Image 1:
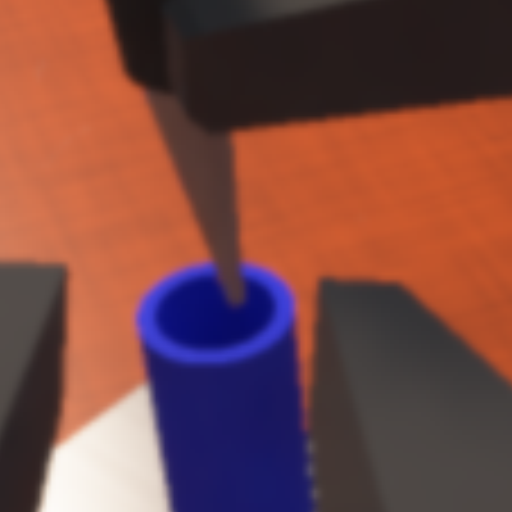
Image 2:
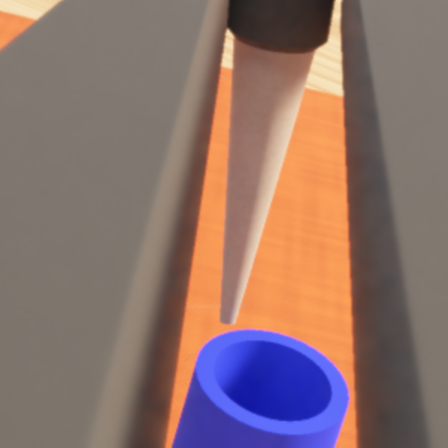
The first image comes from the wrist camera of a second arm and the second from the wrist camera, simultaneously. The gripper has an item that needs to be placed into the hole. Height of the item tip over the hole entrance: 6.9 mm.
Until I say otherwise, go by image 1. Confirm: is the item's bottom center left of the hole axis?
no
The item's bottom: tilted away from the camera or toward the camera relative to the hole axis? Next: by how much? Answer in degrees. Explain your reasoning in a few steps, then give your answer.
Bottom at [236, 299]
20 mm back along its center line: [206, 170]
If it were straight, that would be at [218, 154]
The difference has a component of 12.6 px toward the camera
At about 5.29 px/mm, that's 12.6 / 5.29 = 2.4 mm
Its top leans asin(2.4 / 20) = 7° that way, so its bottom points away from the camera
Answer: away, 7 degrees
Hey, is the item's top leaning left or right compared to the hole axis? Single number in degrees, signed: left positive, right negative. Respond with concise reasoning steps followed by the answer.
Bottom at [236, 299]
20 mm back along its center line: [206, 170]
If it were straight, that would be at [218, 154]
The difference has a component of 13.9 px left
At about 9.39 px/mm, that's 13.9 / 9.39 = 1.5 mm
Its top leans asin(1.5 / 20) = 4° that way, so its bottom points right
Answer: 4
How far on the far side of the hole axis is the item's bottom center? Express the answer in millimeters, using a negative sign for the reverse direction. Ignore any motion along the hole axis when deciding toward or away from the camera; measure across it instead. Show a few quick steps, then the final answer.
Image 1: bottom at [236, 299], hole at [215, 310]
Image 2: bottom at [227, 320], hole at [273, 379]
Let g be the gap along the axis, d the offset away from image 1's camera, and s the offset to the right in image 1
s ≈ 2.6 mm
In image 1 it looks 1.0 mm out along the axis: 0.78 g + 0.63 d = 1.0
In image 2 it looks -7.1 mm across the axis (right is positive): 0.99 d - 0.1 s = -7.1
Solving: g = 6.9 mm, d = -6.9 mm
Answer: -6.9
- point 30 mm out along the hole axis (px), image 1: [186, 98]
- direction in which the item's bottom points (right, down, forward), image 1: [0.15, 0.70, 0.70]
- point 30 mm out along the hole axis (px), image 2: [340, 160]
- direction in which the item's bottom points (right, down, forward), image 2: [-0.17, 0.97, 0.17]
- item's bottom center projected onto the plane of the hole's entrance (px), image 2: [213, 369]
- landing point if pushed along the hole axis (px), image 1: [242, 345]
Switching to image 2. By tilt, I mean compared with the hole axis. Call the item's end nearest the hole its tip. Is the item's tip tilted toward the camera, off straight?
Yes.
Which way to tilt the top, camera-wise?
Toward the camera.
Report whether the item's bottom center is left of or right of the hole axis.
left
